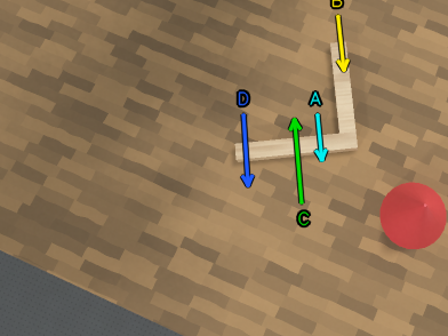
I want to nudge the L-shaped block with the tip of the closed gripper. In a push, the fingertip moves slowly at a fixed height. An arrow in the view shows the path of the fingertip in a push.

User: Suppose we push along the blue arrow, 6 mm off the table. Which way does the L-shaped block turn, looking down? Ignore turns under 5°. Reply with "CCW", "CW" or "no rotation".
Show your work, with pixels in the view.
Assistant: The push goes from [243, 115] to [248, 185].
In the view, it goes mostly down.
The center of mass is at [317, 120].
The push's line passes left of the center of mass.
Pushing down, left of the center of mass, turns it counterclockwise.
Answer: CCW
